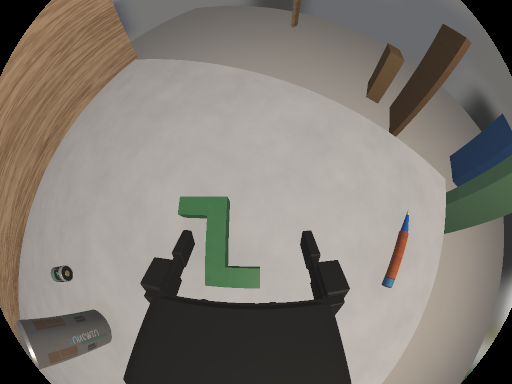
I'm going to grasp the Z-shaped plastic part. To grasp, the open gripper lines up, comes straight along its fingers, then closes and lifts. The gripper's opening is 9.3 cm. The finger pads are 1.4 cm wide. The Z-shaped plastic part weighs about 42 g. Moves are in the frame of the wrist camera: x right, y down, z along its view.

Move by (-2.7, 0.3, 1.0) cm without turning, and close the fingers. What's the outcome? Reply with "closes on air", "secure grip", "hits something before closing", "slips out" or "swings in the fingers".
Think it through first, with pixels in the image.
Open fingertips: (171, 235) and (268, 239)
Their height above the table: 1.6 cm
Way in: clear.
The fingers overlap it by 0.8 cm from their tips.
Width at the pads: 1.7 cm
Once gripped, the pads press on it head-on.
Weight: about 42 g
Center of mass: (217, 241)
The pads can hold that.
Answer: secure grip

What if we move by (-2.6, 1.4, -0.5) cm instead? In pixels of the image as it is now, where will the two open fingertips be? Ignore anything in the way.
(167, 251) and (271, 256)

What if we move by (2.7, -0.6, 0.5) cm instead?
(224, 231) and (328, 228)

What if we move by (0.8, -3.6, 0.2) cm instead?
(201, 195) and (310, 195)

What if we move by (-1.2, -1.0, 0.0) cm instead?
(180, 225) and (287, 226)

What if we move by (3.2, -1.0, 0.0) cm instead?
(229, 228) and (335, 225)
